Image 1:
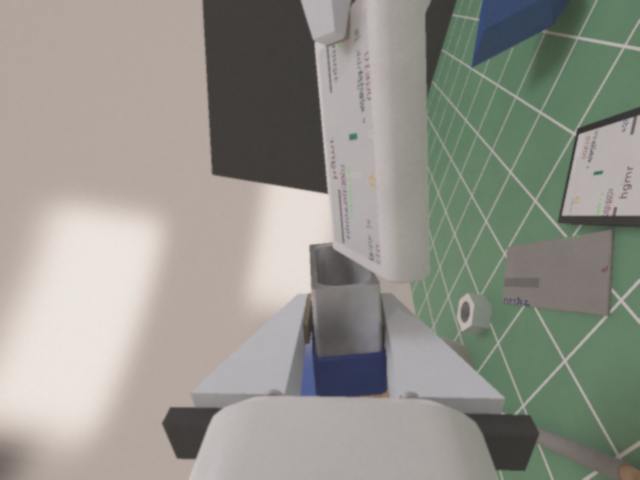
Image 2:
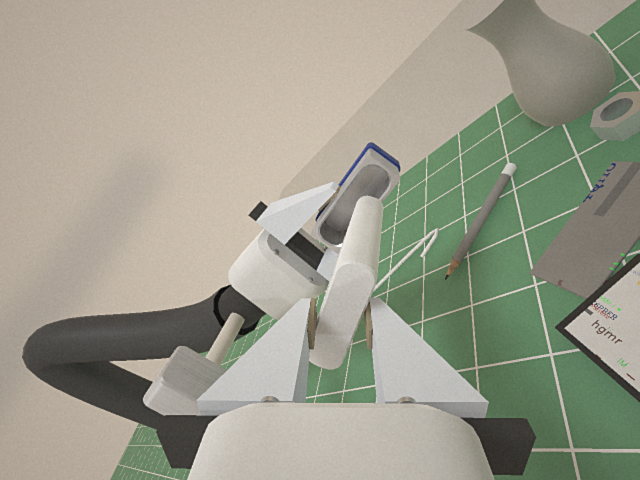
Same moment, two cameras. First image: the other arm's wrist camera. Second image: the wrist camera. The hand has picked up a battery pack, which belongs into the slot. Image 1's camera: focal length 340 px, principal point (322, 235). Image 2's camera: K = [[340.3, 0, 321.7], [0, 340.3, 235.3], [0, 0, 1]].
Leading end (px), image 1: (374, 259)
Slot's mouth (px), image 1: (337, 260)
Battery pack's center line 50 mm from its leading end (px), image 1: (366, 129)
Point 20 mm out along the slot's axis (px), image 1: (334, 215)
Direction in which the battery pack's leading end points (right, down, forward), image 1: [0.09, 0.97, 0.24]
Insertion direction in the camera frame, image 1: [0.07, 0.97, 0.22]
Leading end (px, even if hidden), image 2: (358, 237)
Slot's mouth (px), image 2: (352, 208)
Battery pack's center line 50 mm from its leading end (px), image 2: (349, 276)
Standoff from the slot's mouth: 2.9 mm
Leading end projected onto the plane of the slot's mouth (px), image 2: (358, 235)
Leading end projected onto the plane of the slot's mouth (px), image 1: (374, 266)
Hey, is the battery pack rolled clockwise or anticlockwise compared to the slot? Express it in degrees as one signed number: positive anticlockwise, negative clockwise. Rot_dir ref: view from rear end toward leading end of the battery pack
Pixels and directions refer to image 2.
17.6
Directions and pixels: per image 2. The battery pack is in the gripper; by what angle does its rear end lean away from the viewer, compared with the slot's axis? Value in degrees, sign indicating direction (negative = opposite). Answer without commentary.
0.3
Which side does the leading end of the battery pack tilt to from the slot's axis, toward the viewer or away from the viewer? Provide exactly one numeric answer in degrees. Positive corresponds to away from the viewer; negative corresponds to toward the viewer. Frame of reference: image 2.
-0.3
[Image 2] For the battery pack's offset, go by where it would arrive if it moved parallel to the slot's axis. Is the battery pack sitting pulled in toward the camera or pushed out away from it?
Pushed out away from the camera, 17.5 mm.
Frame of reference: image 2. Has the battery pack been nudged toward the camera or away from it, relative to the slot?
Away from it
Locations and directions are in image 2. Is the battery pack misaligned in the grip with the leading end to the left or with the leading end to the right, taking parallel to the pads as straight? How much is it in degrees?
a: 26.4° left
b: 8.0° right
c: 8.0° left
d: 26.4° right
b
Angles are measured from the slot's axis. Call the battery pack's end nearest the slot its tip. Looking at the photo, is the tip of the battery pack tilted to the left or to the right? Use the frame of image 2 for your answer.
To the right.
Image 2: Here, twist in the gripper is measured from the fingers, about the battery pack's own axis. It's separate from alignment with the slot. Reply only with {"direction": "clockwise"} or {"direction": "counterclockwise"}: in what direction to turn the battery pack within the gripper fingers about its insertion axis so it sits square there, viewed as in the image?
{"direction": "counterclockwise"}
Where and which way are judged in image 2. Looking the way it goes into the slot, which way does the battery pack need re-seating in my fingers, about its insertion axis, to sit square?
Counterclockwise
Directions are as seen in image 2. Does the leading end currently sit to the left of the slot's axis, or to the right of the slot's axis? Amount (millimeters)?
Right, 7.0 mm
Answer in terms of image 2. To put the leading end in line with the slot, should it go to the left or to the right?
Left
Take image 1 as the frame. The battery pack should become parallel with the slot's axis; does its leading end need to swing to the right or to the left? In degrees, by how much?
Left, 1.3°
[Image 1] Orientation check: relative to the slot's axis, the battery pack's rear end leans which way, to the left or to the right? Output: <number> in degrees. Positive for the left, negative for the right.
1.3
